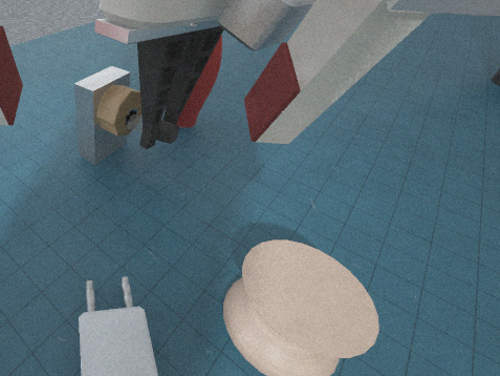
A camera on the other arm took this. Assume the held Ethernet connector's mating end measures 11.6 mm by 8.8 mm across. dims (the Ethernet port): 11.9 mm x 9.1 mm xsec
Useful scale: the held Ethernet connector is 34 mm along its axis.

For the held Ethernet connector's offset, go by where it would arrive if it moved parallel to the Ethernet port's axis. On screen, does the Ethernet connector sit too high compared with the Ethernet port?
No
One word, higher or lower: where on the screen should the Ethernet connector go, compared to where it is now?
higher
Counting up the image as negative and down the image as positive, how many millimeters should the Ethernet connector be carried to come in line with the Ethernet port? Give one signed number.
-3.2 mm
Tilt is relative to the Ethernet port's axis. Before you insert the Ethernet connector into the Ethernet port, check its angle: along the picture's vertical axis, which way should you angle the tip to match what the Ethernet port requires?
Up
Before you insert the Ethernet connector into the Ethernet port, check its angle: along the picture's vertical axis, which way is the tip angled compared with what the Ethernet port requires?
Down
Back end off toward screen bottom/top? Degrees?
Toward screen top, 6.7°
